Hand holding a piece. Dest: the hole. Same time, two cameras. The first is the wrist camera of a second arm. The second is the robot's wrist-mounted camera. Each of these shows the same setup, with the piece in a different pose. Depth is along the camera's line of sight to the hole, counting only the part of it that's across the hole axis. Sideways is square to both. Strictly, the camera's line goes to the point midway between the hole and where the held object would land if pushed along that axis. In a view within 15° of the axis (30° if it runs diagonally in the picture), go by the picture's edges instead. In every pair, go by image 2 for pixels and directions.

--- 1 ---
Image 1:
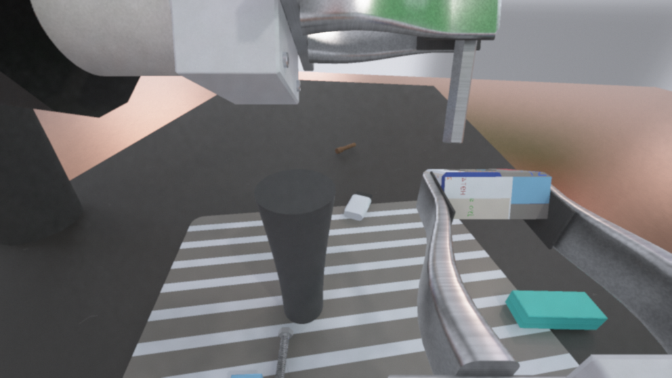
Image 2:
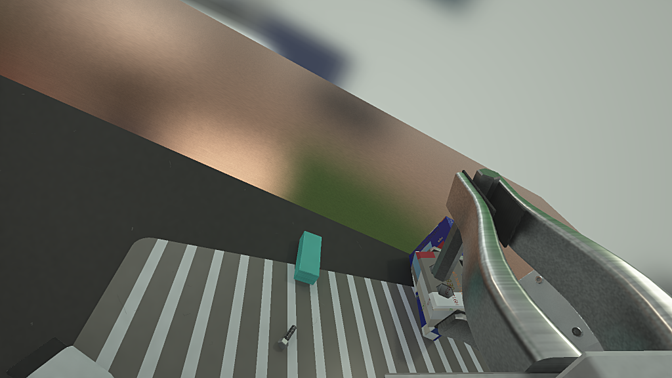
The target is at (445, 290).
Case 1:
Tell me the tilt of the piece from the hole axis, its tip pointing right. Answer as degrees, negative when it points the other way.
-3.9
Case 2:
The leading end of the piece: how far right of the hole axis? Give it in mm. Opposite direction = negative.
-5
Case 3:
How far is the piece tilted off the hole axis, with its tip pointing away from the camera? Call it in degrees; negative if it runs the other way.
-5.2
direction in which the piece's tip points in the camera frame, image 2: [-0.11, 0.84, 0.53]

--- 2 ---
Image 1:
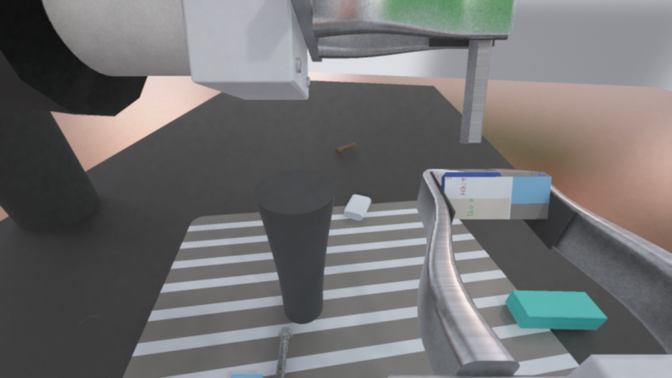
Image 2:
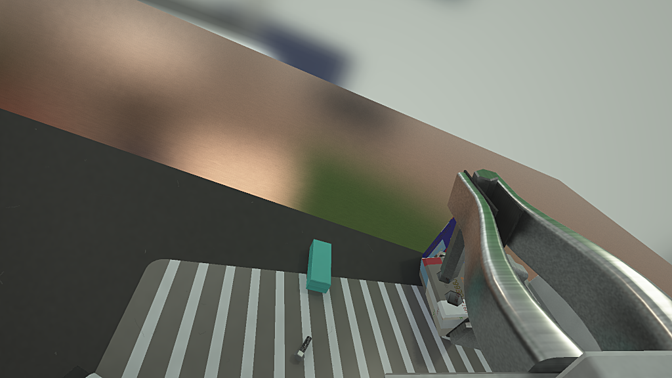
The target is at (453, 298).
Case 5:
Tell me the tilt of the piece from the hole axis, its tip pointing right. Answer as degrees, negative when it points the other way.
-4.6
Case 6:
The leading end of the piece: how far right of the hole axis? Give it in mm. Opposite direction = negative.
-5
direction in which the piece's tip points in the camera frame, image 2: [-0.01, 0.82, 0.57]

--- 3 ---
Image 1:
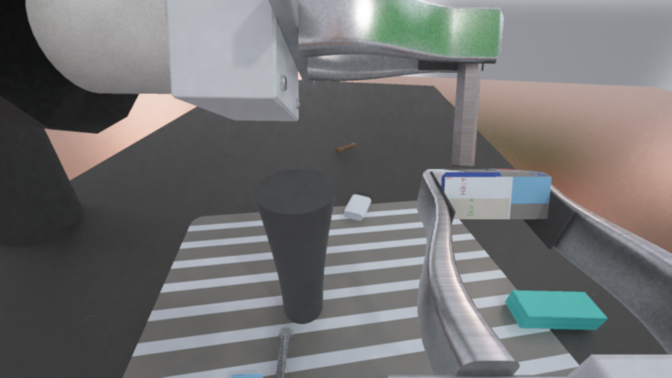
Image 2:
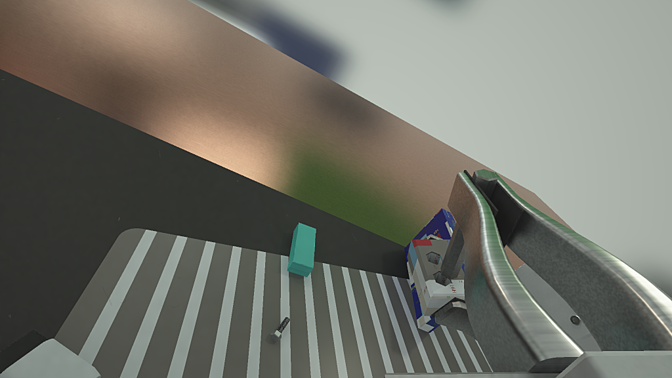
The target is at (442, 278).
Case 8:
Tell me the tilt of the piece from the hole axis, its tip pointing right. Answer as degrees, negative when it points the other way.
1.0
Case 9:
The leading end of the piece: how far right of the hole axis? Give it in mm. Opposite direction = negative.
2
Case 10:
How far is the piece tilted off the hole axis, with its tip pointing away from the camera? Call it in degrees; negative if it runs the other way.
-0.4
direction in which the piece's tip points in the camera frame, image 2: [-0.01, 0.82, 0.57]

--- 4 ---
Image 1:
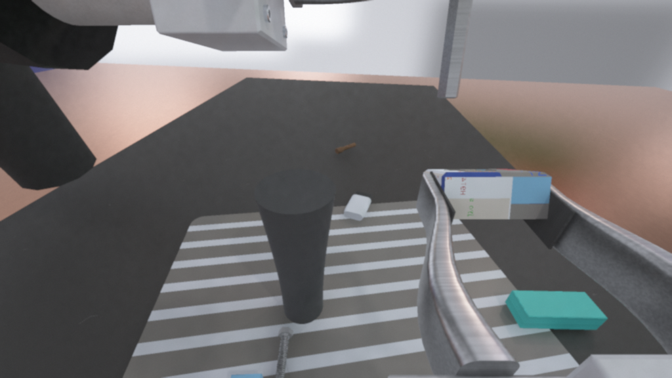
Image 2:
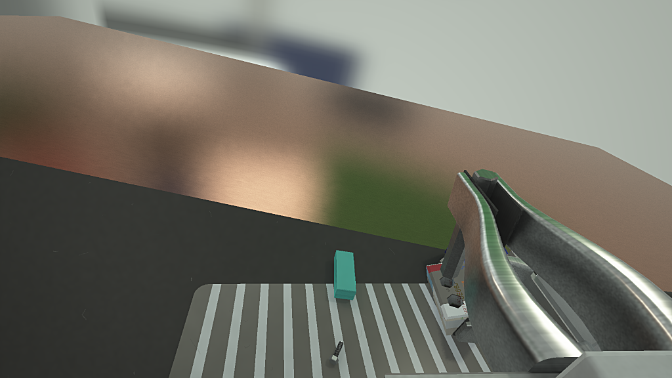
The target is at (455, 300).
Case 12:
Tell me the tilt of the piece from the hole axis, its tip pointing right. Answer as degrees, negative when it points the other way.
-13.6
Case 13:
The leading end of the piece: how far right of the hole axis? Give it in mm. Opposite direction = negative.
-3
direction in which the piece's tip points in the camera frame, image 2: [-0.01, 0.82, 0.57]
